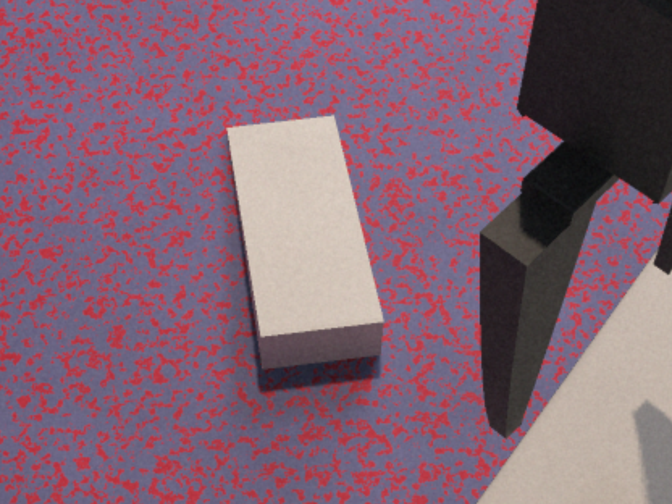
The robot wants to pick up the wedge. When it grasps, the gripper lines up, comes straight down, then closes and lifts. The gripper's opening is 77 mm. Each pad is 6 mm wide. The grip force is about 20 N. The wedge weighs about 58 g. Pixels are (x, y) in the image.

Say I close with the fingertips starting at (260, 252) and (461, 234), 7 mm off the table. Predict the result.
A finger hits the wedge on the way in.
